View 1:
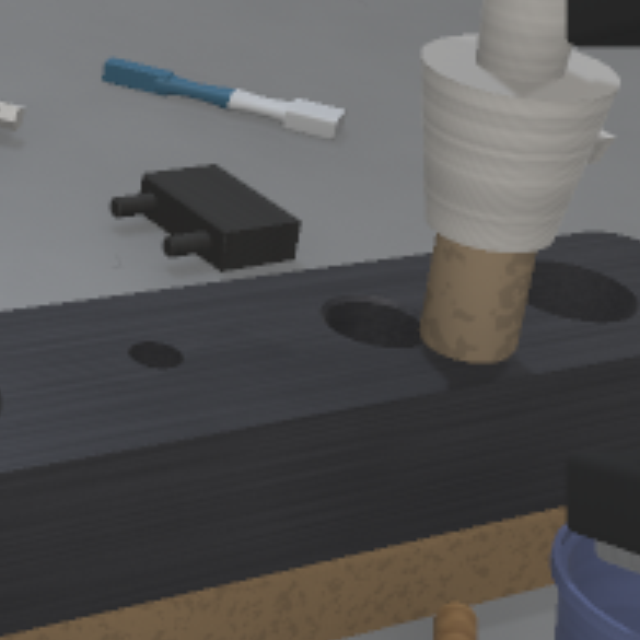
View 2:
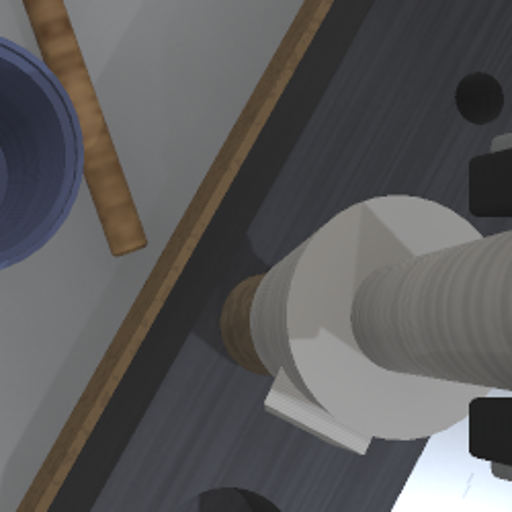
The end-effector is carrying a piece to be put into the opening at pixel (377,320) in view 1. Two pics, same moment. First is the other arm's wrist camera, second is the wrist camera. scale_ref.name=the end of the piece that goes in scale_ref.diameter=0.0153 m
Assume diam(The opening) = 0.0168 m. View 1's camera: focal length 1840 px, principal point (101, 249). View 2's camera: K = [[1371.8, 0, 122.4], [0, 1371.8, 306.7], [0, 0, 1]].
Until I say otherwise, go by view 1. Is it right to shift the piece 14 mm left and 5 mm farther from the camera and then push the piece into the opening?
Yes. It's already straight, so go ahead.
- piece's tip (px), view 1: (467, 340)
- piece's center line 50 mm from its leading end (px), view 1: (525, 36)
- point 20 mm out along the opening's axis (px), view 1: (400, 207)
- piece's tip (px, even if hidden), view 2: (267, 324)
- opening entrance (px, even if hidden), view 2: (356, 326)
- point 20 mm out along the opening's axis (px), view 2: (411, 326)
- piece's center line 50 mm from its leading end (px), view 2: (419, 316)
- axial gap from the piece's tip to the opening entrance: 2 mm
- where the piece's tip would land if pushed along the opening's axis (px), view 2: (262, 324)
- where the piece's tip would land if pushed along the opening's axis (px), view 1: (464, 352)
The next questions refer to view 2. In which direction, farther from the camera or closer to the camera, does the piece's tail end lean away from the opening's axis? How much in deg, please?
farther, 1.8°
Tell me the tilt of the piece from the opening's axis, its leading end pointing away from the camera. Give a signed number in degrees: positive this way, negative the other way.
-1.8
